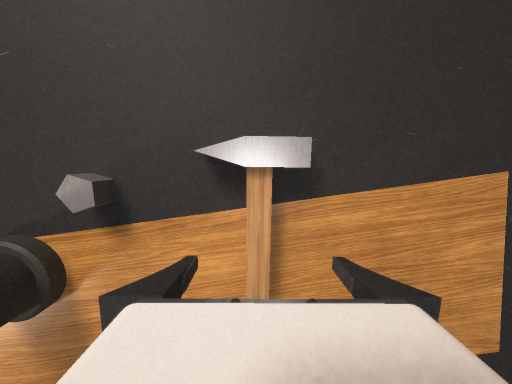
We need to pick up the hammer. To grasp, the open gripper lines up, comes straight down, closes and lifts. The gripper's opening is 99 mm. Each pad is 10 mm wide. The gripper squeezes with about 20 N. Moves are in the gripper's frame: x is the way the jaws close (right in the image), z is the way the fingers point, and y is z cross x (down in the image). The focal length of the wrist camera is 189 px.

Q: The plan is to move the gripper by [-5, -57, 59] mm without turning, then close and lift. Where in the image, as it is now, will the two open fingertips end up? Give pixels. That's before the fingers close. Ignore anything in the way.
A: [208, 178] and [307, 179]

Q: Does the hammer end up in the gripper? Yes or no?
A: Yes

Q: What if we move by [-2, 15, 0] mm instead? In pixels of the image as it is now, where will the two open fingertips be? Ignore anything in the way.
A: [196, 281] and [328, 281]

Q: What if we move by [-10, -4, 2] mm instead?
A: [184, 255] and [318, 256]

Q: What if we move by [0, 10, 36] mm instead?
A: [209, 252] and [315, 252]

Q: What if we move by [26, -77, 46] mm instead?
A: [238, 158] and [345, 159]
